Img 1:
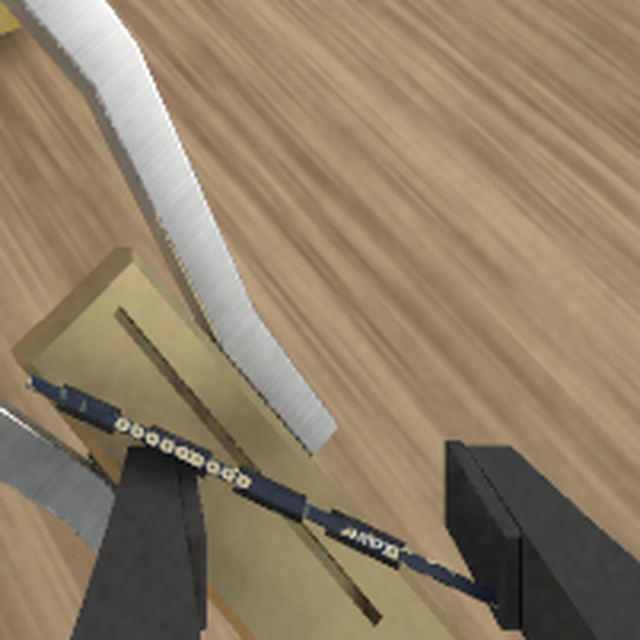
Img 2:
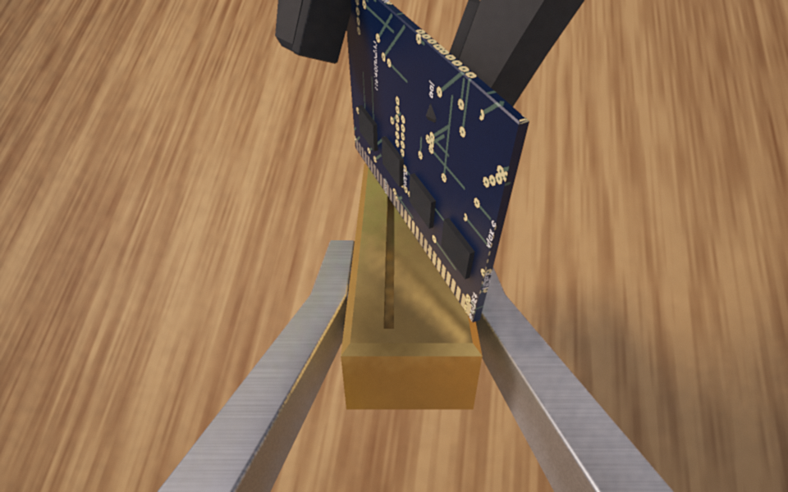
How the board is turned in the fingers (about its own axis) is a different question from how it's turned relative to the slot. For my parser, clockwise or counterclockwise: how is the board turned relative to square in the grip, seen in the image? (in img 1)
clockwise

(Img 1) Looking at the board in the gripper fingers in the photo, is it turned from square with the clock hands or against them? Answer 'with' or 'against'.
with

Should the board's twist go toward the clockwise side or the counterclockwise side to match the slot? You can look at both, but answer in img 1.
clockwise

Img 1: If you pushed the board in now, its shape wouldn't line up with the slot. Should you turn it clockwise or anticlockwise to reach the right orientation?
Turn it clockwise.

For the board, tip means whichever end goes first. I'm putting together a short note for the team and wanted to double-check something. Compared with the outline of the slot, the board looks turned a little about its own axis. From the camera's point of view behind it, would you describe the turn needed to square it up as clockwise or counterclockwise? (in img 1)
Clockwise

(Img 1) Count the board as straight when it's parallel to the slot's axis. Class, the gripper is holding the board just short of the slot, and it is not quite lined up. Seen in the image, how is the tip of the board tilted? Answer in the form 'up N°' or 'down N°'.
down 9°

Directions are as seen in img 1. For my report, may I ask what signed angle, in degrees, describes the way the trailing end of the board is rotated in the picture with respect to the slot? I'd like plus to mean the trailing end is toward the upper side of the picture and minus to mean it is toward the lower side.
+9°

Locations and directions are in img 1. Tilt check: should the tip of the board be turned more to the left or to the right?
left

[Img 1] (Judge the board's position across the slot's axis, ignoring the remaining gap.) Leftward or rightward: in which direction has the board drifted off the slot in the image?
Leftward

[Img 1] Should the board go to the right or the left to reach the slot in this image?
The right
